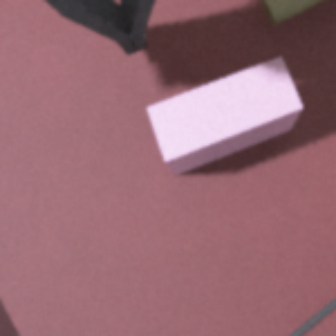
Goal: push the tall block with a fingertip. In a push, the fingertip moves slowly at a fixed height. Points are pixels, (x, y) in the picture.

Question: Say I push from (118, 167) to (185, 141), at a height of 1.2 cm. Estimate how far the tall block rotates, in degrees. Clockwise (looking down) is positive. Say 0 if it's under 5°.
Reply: 0
